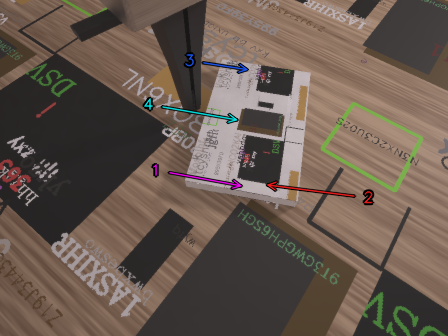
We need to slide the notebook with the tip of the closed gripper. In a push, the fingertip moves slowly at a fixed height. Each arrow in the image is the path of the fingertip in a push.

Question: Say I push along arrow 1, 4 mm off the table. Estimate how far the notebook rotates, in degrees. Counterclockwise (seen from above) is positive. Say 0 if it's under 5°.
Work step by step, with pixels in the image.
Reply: The push goes from [169, 172] to [240, 185].
In the image, it goes mostly right.
The center of mass is at [254, 124].
The push's line passes below the center of mass.
Pushing right, below the center of mass, turns it counterclockwise.
Answer: 26
